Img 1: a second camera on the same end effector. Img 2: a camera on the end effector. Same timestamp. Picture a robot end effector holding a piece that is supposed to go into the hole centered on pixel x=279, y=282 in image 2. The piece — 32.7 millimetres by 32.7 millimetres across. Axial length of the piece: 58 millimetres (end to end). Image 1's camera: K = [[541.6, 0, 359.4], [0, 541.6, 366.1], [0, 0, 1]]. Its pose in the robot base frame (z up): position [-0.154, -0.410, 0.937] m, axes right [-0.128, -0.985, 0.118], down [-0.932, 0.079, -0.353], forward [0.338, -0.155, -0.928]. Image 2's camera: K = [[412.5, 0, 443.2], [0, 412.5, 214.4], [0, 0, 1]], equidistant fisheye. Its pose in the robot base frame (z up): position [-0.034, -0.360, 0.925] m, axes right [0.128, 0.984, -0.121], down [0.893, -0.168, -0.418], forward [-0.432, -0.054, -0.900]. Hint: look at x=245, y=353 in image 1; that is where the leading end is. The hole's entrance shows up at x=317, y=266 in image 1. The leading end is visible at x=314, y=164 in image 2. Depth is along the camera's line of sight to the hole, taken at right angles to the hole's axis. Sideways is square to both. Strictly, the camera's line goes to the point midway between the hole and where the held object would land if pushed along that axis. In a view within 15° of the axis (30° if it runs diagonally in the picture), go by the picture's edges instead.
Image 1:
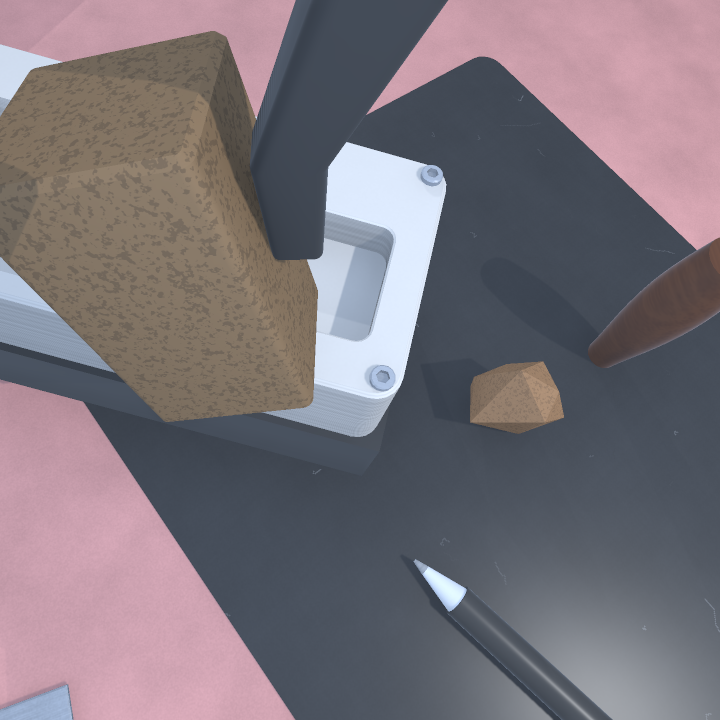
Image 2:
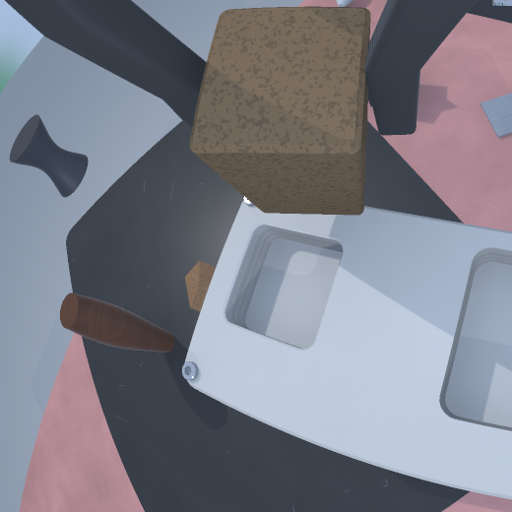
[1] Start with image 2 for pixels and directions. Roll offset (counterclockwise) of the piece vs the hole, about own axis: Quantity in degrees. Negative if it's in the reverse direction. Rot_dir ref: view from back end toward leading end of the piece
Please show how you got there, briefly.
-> Across its leading end, its midline runs from x=269, y=163 to x=361, y=165
Matched to the hole, that would run from x=271, y=152 to x=359, y=176
So it's rolled about 15° counterclockwise
So: 15

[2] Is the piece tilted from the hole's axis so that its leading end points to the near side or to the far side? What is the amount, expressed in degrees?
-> 22° to the far side
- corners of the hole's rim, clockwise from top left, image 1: x=272, y=195, x=396, y=229, x=367, y=343, x=230, y=306
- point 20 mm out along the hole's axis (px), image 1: x=321, y=222
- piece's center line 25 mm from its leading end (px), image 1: x=197, y=274
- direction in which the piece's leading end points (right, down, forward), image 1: [0.18, 0.56, 0.81]
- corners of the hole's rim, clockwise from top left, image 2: x=256, y=222, x=345, y=241, x=310, y=351, x=221, y=318
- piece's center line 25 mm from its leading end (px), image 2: x=303, y=134
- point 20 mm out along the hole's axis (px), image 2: x=248, y=262
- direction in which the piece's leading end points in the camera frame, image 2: [-0.18, 0.19, 0.97]
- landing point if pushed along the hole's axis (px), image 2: x=333, y=189
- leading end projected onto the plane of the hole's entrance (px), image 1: x=250, y=378
